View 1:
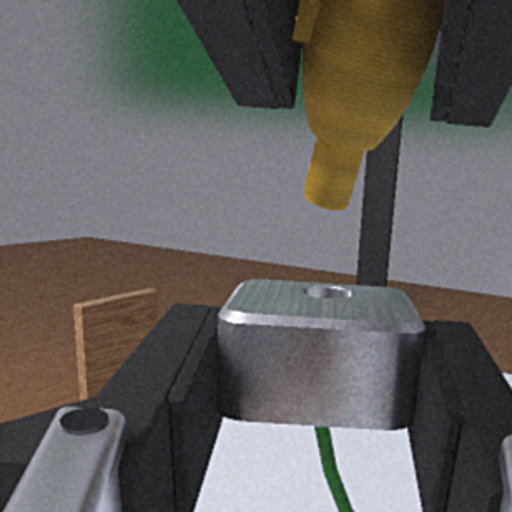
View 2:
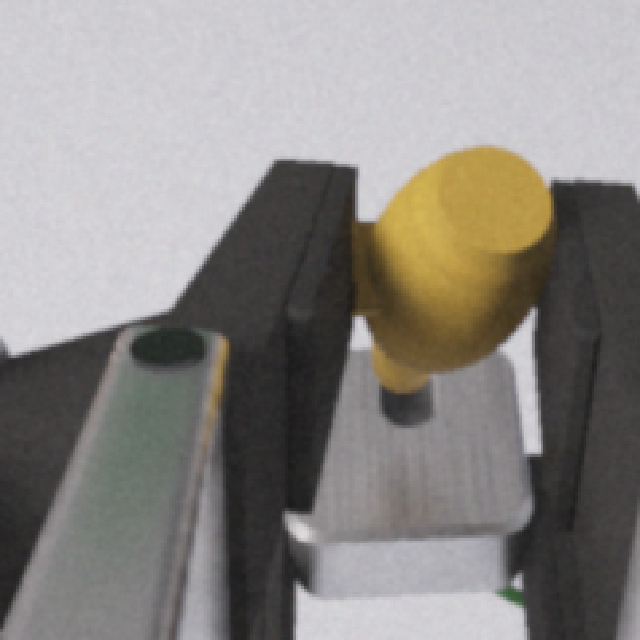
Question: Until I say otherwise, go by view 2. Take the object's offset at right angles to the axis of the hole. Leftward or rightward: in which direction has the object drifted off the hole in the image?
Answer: Leftward
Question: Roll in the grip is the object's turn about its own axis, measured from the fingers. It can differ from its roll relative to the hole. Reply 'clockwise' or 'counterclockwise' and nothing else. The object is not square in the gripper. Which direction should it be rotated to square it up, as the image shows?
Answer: clockwise
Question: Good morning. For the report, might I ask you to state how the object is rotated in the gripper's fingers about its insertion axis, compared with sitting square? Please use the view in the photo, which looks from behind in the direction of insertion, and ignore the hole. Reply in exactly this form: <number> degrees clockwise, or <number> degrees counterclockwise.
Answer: 9 degrees counterclockwise
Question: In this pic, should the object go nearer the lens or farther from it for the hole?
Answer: Farther
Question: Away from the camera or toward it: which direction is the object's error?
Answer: Toward the camera.
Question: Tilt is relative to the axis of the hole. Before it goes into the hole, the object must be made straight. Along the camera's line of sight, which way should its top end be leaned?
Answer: Away from the camera
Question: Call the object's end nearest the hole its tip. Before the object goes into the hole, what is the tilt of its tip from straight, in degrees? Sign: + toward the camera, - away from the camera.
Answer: -17°
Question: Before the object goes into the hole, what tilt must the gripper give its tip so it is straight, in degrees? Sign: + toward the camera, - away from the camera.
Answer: +17°
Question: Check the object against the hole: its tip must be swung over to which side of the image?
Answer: Right
